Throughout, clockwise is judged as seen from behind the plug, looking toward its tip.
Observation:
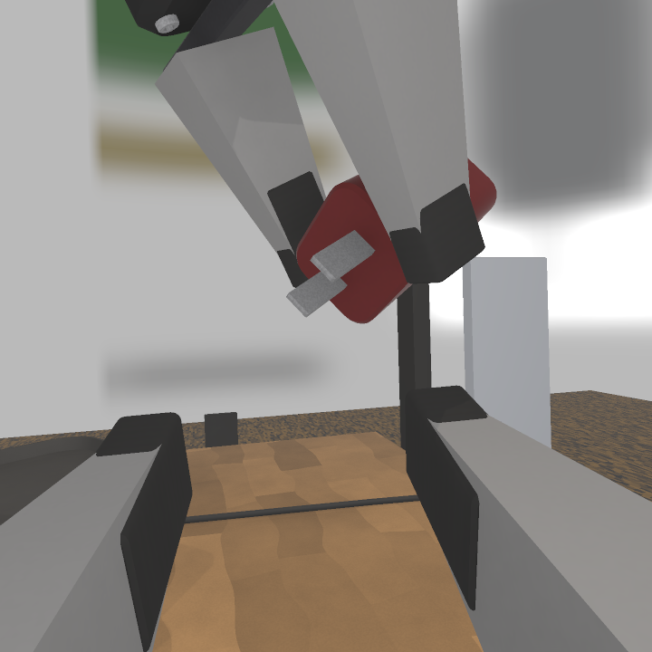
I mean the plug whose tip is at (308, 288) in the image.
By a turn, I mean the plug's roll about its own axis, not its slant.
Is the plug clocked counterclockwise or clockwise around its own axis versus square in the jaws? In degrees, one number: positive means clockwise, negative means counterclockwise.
31
